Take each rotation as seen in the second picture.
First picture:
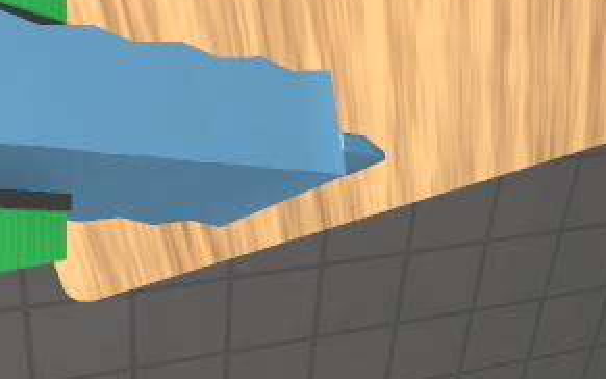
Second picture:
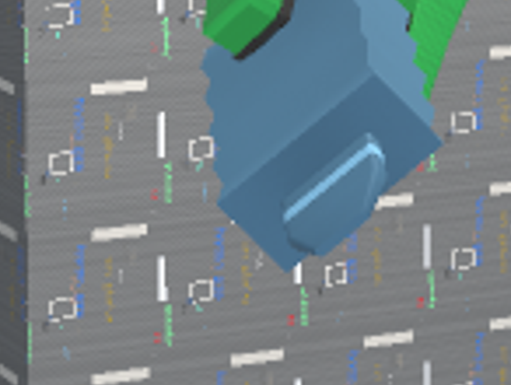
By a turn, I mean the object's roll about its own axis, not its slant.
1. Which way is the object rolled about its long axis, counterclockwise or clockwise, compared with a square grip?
clockwise
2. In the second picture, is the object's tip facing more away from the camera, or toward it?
toward
